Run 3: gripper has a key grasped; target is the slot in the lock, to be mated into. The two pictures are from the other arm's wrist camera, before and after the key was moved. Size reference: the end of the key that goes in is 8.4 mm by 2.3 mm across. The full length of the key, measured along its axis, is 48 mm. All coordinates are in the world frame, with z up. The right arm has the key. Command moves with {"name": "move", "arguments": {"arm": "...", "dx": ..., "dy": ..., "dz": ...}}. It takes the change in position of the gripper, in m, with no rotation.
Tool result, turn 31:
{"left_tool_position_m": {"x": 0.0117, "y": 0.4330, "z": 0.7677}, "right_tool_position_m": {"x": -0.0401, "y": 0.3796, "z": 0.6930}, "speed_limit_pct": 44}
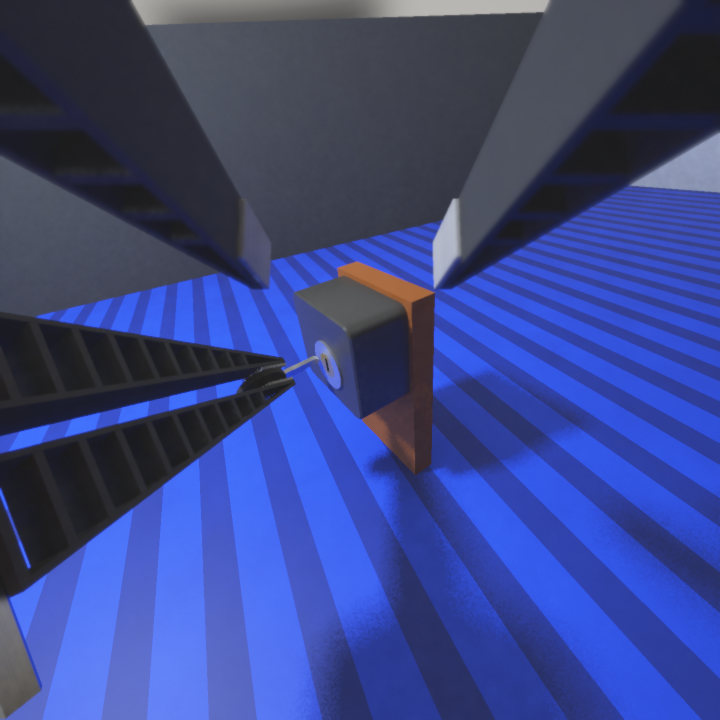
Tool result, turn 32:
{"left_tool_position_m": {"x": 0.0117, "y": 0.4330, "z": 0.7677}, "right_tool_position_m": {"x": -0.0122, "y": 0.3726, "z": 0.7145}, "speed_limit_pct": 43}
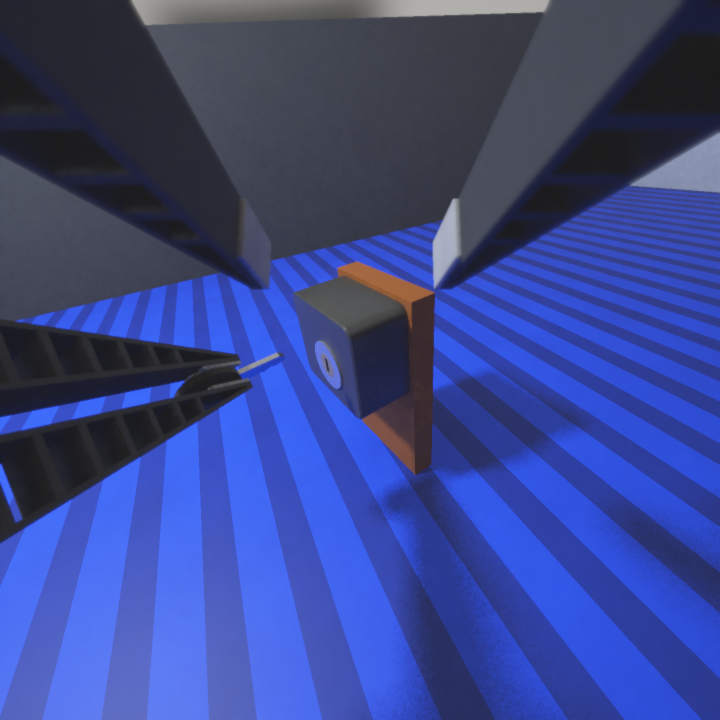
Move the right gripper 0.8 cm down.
{"name": "move", "arguments": {"arm": "right", "dx": 0.0000, "dy": 0.0000, "dz": -0.0080}}
